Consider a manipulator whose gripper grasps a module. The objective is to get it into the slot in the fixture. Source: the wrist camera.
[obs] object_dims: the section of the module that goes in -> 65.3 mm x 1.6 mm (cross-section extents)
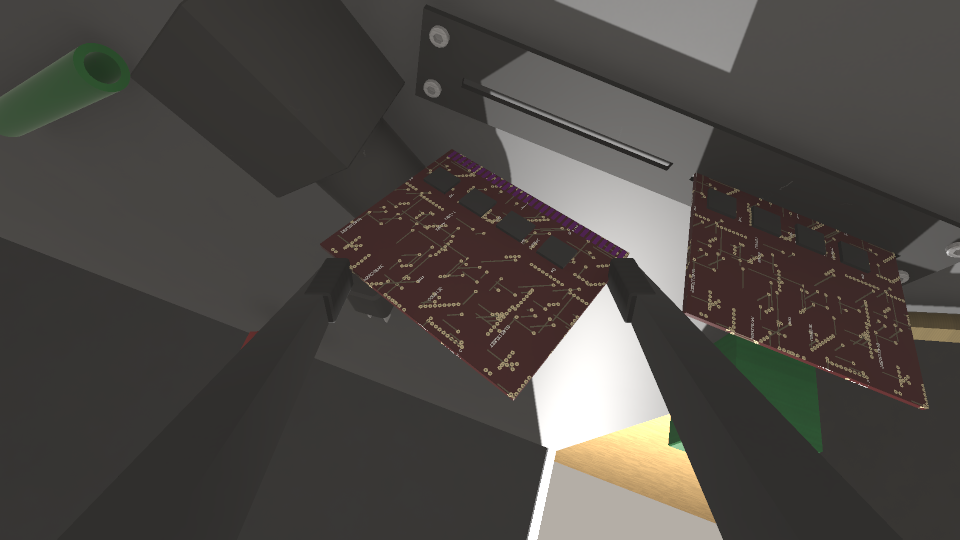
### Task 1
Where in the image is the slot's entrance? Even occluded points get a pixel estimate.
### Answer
(566, 125)

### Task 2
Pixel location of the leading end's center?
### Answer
(533, 198)

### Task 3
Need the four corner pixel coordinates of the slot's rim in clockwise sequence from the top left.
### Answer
(463, 77), (673, 163), (666, 170), (461, 87)

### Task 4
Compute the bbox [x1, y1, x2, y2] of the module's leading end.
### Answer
[454, 150, 626, 253]

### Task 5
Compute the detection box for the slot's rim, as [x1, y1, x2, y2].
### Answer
[461, 77, 673, 170]

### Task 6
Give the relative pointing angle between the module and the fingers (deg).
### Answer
43.9°

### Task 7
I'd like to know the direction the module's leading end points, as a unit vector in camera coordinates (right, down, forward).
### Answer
[0.63, -0.61, 0.48]

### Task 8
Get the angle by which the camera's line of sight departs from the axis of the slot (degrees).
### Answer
38.8°

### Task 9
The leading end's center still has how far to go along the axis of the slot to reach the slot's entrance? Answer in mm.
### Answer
19.3 mm

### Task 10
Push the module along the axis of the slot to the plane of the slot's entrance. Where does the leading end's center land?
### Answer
(547, 155)

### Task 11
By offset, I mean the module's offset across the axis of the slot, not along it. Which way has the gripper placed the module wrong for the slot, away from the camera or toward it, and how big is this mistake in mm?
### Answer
Away from the camera, 13.5 mm.

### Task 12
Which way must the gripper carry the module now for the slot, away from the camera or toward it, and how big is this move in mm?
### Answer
Toward the camera, 13.5 mm.

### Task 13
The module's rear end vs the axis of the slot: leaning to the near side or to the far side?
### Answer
near side

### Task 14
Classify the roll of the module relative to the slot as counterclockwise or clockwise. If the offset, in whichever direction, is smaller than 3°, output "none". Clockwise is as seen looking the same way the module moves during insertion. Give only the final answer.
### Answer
counterclockwise

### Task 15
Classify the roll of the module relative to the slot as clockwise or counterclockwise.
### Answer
counterclockwise

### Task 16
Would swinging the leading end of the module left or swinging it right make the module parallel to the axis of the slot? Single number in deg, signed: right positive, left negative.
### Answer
-21.8
